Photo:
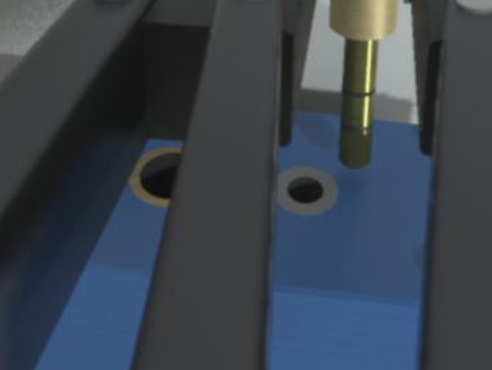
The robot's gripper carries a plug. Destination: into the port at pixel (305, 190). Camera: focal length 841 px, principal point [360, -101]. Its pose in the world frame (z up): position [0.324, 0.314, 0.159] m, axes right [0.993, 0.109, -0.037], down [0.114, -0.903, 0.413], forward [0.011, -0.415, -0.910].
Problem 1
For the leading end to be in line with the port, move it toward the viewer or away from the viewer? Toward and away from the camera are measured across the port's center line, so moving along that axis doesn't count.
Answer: toward

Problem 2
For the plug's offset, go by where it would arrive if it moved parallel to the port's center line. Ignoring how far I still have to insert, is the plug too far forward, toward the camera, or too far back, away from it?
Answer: It's too far back.

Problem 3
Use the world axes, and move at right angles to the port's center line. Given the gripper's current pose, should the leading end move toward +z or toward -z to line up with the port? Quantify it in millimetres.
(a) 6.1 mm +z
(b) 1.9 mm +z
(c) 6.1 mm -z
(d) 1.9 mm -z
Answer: a

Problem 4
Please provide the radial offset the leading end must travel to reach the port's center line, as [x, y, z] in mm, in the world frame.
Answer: [-8.8, 0.0, 6.1]

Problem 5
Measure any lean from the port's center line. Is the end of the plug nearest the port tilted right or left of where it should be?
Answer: right

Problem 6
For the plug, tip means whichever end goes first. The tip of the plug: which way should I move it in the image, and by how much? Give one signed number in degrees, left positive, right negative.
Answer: 4°

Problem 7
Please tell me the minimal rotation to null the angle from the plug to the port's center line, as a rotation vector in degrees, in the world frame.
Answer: [5, 0, -3]

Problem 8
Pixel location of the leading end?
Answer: [354, 161]

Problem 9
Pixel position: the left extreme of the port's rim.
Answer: [286, 187]

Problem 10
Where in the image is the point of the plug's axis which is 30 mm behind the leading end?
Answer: [362, 23]

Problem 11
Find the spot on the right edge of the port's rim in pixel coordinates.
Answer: [323, 192]

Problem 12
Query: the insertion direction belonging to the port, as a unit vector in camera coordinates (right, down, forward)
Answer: [-0.11, 0.90, 0.41]

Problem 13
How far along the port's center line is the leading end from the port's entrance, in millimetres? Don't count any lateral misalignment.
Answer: 2.6 mm

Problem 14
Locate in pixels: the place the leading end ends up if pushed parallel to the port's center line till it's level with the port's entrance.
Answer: [352, 172]

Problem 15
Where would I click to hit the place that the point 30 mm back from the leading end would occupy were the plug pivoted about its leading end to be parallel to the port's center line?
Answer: [372, 32]

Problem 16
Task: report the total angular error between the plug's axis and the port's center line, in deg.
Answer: 6°
